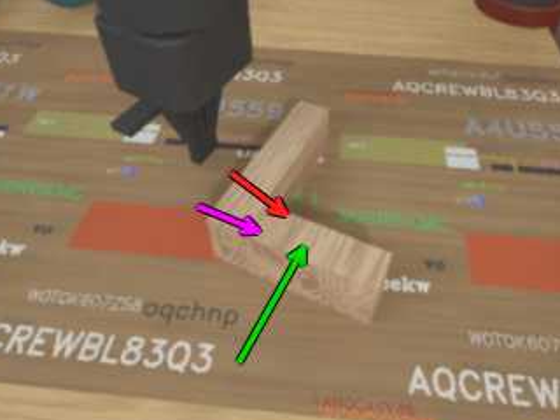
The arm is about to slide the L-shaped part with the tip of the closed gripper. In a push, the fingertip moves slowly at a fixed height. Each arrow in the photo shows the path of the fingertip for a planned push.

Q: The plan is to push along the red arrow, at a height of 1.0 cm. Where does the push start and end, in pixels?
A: From [232, 174] to [284, 213]

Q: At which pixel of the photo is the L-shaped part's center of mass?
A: [290, 208]

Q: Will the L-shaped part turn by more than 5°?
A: No
